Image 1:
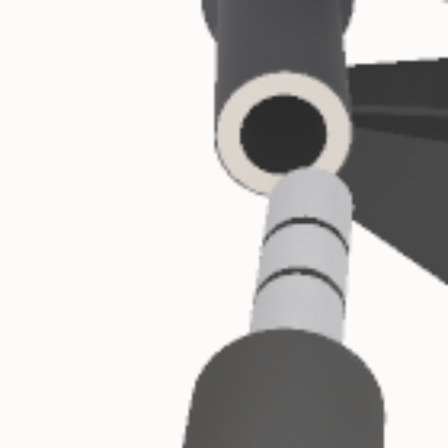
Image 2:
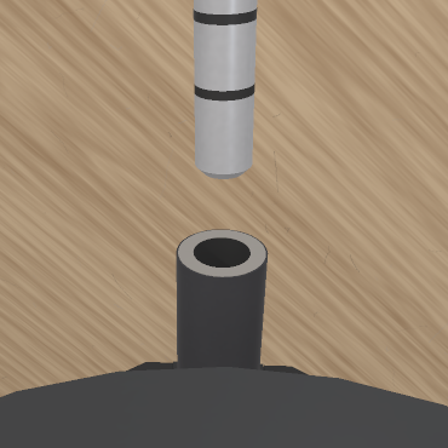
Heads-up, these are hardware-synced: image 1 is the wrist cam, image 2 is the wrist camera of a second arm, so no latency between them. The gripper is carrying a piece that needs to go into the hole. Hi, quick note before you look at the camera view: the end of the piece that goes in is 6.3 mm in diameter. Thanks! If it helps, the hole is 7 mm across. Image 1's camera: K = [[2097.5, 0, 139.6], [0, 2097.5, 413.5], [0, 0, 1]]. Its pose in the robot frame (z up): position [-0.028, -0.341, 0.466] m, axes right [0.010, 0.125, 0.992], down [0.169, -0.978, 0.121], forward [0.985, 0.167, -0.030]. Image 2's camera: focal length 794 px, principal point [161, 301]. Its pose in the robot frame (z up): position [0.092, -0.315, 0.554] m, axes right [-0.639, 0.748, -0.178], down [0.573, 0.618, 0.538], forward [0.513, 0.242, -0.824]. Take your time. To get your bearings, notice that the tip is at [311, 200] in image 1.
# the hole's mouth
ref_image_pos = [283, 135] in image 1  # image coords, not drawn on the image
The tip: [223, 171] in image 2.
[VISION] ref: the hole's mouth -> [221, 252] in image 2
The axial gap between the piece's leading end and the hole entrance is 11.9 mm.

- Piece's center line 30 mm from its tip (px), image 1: [287, 412]
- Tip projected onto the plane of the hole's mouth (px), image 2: [220, 260]
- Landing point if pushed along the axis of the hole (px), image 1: [307, 136]
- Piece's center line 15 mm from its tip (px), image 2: [224, 33]
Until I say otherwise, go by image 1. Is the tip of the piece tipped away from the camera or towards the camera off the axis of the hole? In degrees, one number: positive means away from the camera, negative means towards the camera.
-1
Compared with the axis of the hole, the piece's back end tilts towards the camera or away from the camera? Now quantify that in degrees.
Away, 1°
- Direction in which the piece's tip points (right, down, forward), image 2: [0.03, 0.85, 0.52]
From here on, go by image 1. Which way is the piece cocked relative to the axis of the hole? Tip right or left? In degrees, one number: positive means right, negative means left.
4
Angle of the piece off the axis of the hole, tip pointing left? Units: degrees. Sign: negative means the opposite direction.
-4
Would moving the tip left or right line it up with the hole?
Left
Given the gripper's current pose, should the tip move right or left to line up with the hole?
Left
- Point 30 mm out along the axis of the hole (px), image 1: [290, 313]
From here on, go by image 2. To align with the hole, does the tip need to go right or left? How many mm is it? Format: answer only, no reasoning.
Right, 0.1 mm
